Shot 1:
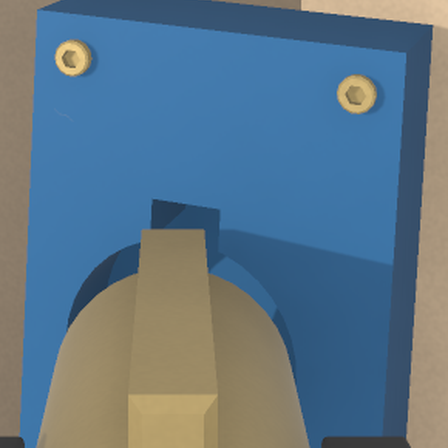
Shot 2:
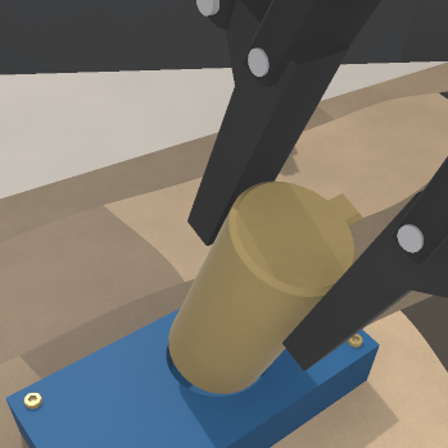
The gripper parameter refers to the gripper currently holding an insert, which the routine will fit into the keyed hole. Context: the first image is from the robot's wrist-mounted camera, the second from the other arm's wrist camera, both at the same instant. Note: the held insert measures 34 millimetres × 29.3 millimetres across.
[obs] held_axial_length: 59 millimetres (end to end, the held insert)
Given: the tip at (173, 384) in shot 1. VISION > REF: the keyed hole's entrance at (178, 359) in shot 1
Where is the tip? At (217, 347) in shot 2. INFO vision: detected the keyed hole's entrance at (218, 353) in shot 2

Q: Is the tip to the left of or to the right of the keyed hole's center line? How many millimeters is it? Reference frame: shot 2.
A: left, 0.3 mm
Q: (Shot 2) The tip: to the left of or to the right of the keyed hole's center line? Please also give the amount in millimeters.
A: left, 0.3 mm
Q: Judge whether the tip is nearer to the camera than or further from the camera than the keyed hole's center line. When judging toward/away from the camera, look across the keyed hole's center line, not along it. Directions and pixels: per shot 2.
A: nearer
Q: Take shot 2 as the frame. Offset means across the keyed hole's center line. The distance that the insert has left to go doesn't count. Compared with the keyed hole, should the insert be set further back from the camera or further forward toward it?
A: Further back
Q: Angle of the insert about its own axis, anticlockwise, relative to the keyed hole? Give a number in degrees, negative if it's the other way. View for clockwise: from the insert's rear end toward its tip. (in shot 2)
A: 4
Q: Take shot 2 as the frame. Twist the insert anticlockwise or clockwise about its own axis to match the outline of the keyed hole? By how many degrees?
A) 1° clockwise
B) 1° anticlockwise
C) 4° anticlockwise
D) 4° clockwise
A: D
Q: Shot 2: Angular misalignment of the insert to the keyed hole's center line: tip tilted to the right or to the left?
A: left
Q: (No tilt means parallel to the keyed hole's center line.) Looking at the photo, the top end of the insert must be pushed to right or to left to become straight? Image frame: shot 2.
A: left
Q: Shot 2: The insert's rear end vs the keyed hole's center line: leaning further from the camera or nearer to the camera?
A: nearer
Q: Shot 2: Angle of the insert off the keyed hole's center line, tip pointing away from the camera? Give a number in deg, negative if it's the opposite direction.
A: 12
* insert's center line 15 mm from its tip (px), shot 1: (173, 430)
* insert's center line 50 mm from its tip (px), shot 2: (281, 256)
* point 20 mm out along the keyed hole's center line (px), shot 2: (220, 308)
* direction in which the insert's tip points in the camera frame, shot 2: [-0.34, 0.46, 0.82]
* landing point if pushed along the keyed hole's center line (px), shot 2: (217, 357)
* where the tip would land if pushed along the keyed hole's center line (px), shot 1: (185, 369)
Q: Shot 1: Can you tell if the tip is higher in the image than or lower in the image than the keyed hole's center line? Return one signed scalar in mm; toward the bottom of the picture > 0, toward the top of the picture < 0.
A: 1.2
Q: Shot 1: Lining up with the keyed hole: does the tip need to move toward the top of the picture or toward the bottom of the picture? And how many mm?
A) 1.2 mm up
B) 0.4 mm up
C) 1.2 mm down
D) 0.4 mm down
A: A
